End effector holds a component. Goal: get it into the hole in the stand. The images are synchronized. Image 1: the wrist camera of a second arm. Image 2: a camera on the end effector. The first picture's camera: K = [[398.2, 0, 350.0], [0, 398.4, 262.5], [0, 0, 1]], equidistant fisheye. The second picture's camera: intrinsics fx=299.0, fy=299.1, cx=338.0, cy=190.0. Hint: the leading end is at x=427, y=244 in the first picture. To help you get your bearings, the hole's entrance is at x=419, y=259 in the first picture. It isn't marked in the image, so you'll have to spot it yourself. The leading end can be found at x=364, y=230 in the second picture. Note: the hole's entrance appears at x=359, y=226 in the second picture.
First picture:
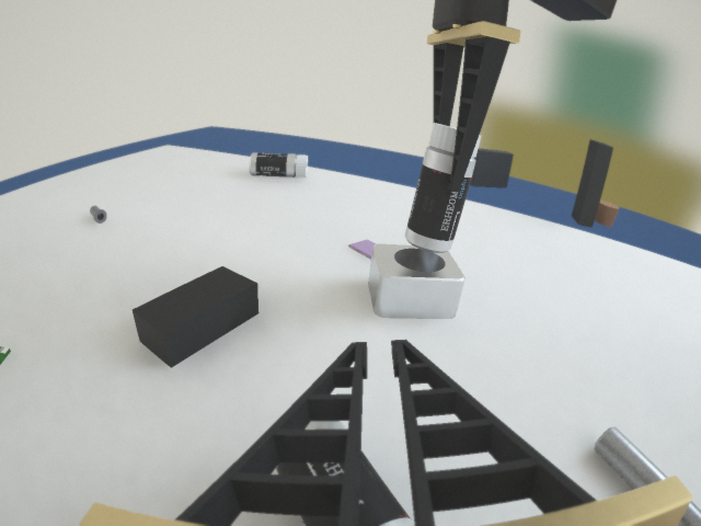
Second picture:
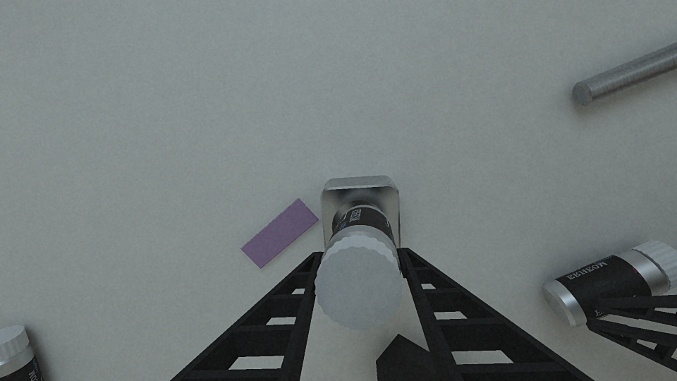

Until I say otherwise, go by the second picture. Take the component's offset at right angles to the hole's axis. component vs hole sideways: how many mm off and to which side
2 mm, right

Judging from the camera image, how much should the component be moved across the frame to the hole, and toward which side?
2 mm toward the left

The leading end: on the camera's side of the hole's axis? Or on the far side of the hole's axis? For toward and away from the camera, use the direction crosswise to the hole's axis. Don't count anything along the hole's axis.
camera's side

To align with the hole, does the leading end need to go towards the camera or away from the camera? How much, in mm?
away, 2 mm

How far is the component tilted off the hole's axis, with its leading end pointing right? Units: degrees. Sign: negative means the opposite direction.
3

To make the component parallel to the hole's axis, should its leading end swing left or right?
left

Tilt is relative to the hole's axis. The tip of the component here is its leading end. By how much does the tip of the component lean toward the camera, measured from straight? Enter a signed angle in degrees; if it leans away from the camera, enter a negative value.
-6°

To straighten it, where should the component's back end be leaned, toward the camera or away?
It should be leaned away from the camera.

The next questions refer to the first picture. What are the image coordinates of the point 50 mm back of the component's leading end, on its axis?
x=450, y=158

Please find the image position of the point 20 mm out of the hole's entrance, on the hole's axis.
x=425, y=227

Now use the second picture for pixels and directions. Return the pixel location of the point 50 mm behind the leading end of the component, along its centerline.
x=360, y=267

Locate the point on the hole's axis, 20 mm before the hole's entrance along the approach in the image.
x=360, y=241

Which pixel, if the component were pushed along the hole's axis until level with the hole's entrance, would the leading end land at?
x=363, y=223

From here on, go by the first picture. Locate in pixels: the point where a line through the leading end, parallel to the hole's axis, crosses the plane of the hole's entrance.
x=424, y=261

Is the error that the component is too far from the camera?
No

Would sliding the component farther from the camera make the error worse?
No
